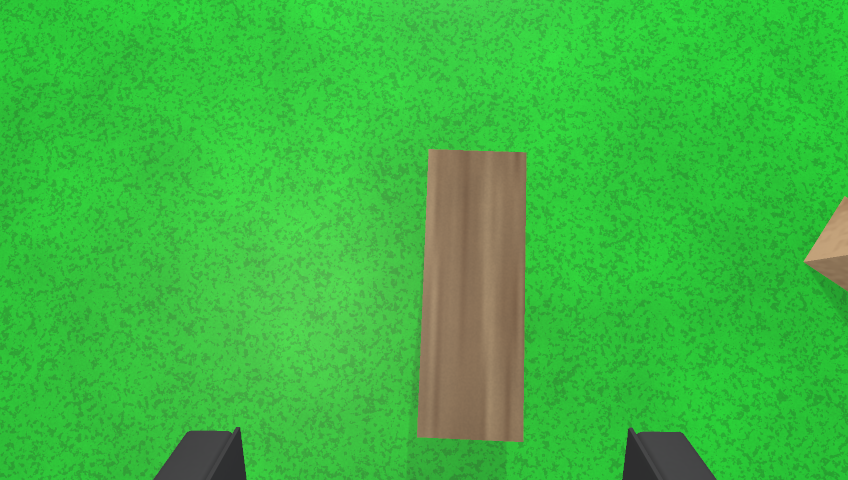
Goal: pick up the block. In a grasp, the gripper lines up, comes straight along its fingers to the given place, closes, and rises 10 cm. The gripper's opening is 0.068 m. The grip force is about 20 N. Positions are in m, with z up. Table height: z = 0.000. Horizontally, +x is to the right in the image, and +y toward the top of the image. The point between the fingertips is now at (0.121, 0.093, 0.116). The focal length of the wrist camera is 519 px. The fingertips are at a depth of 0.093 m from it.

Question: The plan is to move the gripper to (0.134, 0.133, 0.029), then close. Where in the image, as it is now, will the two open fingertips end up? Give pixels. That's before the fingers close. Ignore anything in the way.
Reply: (373, 277) and (564, 276)

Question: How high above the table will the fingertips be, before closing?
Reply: 0.029 m

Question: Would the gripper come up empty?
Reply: No.

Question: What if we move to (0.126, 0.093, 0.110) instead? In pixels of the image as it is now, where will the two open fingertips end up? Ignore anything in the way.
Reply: (283, 456) and (640, 457)

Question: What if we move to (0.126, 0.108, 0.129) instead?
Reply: (253, 386) and (681, 387)

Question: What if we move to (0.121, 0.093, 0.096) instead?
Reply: (278, 439) and (589, 440)

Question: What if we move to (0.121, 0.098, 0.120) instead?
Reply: (237, 436) and (630, 437)

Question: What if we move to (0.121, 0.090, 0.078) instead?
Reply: (298, 432) and (569, 432)

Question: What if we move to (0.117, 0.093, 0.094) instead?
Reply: (261, 437) and (569, 438)

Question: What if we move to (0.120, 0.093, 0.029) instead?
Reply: (332, 395) and (529, 395)
